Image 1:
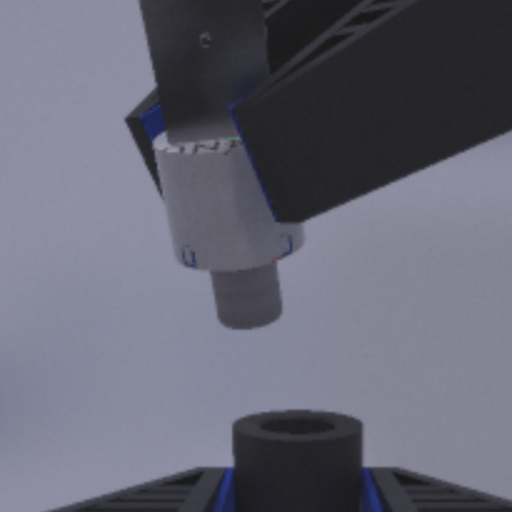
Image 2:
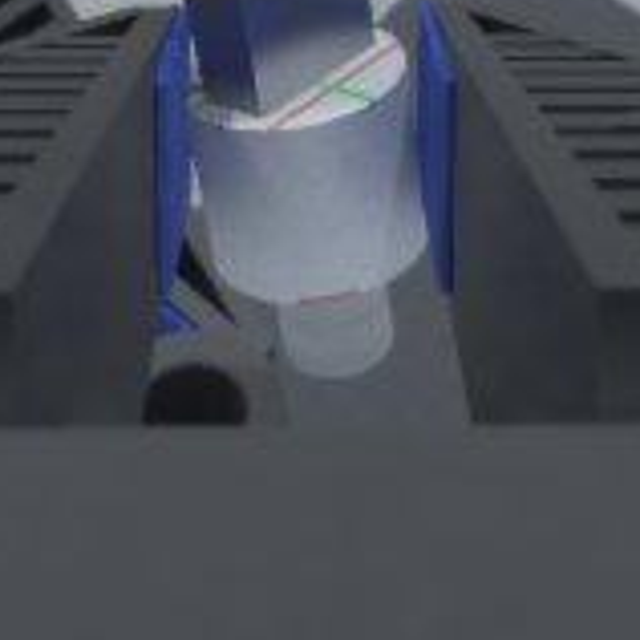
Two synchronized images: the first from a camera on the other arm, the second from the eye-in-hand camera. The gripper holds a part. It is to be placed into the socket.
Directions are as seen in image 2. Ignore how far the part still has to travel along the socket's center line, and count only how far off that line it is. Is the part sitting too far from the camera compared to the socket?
No
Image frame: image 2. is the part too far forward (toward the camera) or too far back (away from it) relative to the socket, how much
too far forward, 3 mm
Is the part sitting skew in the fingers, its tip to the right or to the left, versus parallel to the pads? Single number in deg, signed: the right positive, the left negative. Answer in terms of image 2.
+9
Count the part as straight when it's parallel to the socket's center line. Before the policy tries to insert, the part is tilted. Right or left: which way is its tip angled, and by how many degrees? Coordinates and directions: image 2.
Right, 8 degrees
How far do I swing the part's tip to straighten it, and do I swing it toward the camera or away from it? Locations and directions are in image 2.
17°, away from the camera
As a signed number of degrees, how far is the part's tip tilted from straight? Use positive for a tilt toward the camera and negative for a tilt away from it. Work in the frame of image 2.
+17°
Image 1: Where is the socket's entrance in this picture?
(298, 424)
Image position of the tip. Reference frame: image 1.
(250, 316)
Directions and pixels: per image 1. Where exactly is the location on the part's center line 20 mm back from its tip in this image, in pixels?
(228, 171)
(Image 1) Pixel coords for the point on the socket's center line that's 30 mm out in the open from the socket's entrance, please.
(298, 182)
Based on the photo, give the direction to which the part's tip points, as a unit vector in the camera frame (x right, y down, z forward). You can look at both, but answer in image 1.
[0.12, 0.87, 0.49]
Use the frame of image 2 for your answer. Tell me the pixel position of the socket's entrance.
(191, 408)
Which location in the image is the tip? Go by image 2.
(339, 343)
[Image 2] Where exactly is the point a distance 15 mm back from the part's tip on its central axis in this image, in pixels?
(312, 184)
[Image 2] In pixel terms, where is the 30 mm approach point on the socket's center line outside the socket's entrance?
(174, 170)
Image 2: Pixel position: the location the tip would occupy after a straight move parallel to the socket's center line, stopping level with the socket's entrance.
(338, 433)
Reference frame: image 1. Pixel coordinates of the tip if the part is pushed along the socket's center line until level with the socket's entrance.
(251, 405)
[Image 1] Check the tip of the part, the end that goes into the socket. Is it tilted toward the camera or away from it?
Away from it
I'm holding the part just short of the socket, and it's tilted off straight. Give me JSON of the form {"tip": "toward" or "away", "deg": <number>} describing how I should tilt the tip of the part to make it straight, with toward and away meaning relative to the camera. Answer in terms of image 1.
{"tip": "toward", "deg": 17}
